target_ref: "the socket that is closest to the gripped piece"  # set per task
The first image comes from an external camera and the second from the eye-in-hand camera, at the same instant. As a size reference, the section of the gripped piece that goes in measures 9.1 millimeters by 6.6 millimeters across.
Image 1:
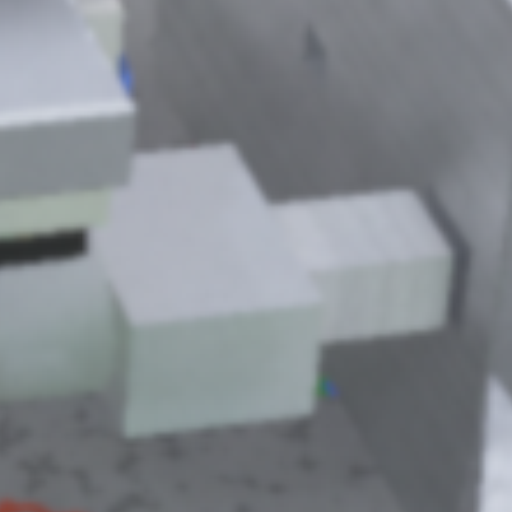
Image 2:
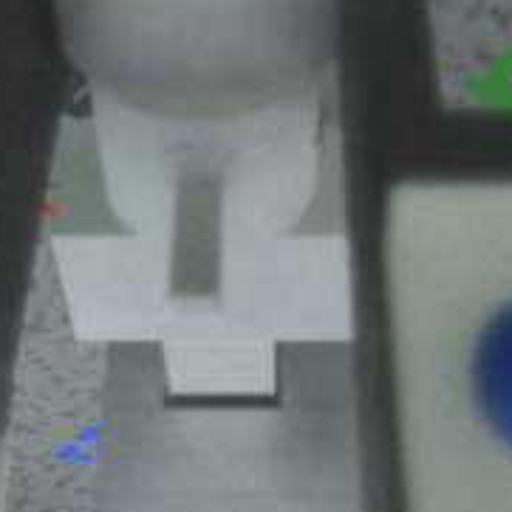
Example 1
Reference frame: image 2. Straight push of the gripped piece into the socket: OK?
Yes. It's lined up and straight, so slide it straight in.
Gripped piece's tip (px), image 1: (428, 258)
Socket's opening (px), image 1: (441, 256)
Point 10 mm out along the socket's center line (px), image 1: (317, 271)
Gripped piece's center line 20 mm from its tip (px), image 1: (177, 287)
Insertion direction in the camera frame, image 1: [0.96, -0.13, 0.24]
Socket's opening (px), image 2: (224, 367)
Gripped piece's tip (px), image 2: (223, 361)
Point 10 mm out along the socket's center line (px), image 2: (220, 309)
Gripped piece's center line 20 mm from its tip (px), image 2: (215, 234)
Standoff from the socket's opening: 1 mm
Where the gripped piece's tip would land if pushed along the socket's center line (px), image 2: (224, 367)
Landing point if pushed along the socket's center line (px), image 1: (441, 256)
